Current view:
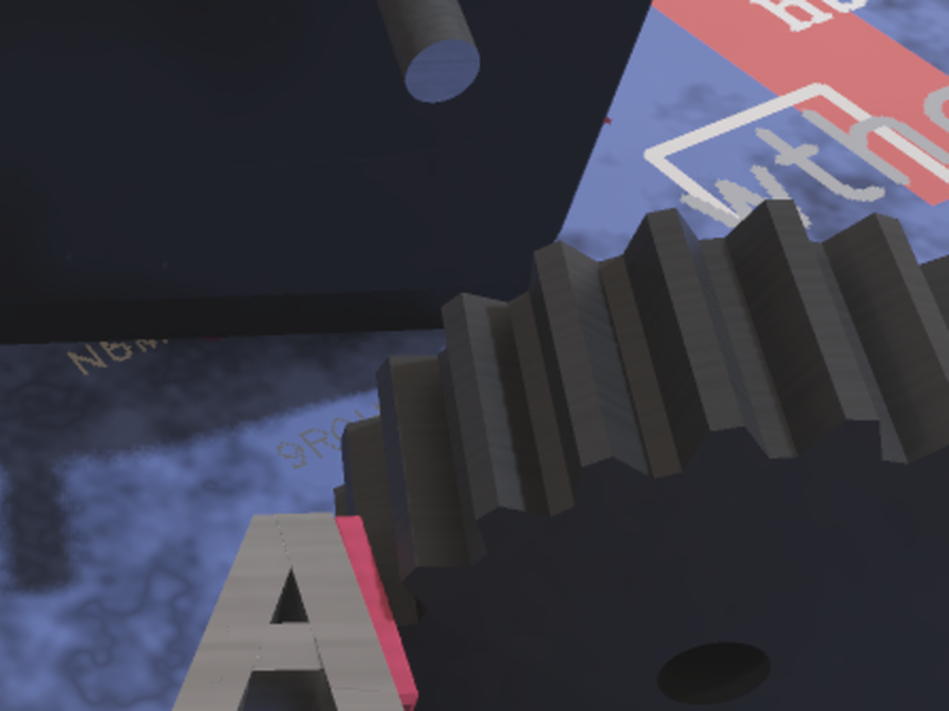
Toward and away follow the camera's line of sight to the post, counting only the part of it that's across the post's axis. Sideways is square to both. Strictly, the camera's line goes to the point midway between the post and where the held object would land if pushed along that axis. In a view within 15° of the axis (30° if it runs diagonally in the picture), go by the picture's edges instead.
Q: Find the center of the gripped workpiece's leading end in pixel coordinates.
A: (657, 461)
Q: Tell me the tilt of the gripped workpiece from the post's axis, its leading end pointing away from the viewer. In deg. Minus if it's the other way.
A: +5.8
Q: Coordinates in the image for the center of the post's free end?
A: (442, 71)
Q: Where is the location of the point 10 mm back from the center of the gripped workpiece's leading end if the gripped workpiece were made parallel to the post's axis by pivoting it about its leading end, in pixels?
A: (707, 584)
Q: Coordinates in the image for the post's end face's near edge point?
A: (431, 44)
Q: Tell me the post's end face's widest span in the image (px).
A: 80
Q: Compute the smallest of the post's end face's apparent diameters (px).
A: 56
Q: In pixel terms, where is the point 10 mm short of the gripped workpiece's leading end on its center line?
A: (688, 579)
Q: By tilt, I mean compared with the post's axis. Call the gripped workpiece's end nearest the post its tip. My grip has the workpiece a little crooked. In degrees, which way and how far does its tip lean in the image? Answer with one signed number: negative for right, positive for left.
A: -5.0°
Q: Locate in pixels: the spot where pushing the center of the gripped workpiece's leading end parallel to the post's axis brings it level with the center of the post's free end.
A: (497, 68)
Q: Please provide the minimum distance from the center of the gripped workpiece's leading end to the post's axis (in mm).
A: 4.3
